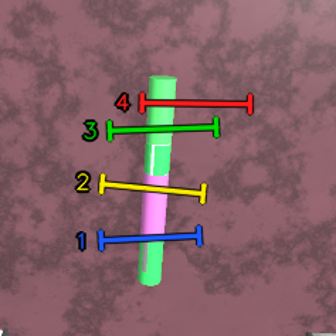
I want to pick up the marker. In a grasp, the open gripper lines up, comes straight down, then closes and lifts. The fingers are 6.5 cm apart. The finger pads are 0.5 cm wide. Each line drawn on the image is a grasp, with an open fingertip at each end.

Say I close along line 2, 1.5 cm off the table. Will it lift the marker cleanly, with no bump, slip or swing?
No.
